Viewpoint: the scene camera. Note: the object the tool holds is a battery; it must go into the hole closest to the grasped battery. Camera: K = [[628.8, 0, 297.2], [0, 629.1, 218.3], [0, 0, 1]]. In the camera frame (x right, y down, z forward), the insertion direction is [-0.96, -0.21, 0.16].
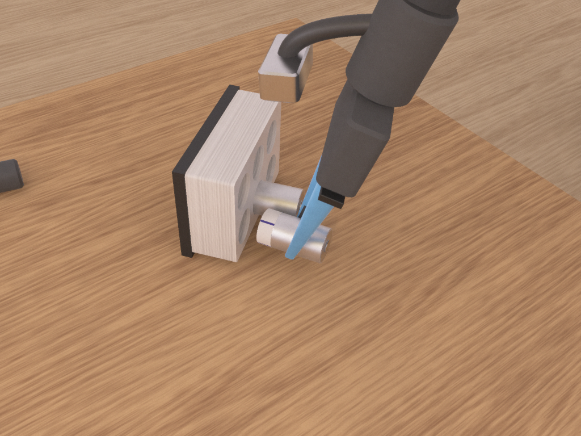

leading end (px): [263, 225]
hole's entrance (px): [244, 226]
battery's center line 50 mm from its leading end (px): [314, 242]
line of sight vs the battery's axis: 74°
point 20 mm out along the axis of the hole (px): [265, 230]
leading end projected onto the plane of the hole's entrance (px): [246, 221]
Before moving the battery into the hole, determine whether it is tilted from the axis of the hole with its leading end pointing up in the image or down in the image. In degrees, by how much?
up, 5°
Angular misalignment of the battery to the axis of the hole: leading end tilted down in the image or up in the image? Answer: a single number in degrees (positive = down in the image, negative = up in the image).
-5
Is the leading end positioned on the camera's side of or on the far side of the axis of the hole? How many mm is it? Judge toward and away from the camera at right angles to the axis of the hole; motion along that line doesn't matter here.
Hard to tell from this view: probably between 1 mm to the camera's side and 15 mm to the far side. A closer look or another angle would help.
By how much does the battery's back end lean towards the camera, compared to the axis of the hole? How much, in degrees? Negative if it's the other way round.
5
